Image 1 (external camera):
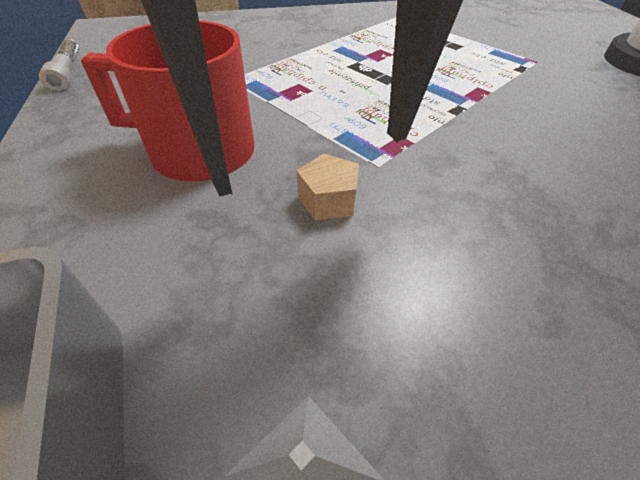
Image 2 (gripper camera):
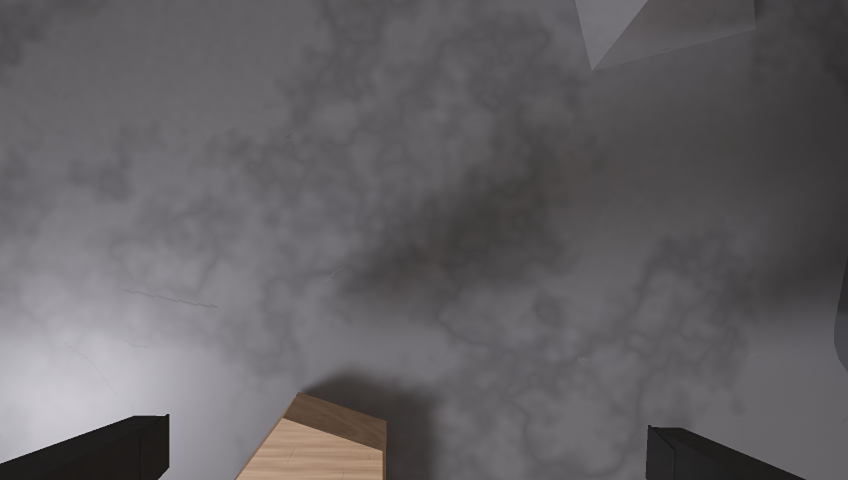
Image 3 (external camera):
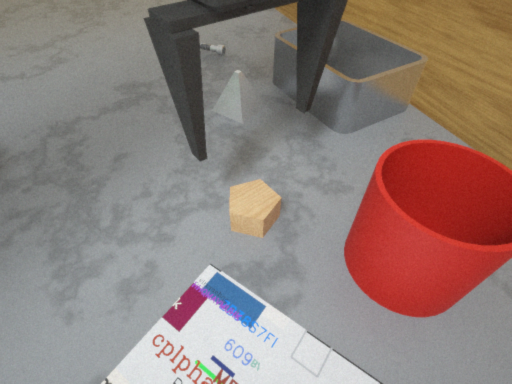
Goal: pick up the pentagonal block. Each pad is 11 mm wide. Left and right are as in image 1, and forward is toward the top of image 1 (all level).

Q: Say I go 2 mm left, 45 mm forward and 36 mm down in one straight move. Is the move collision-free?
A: Yes.
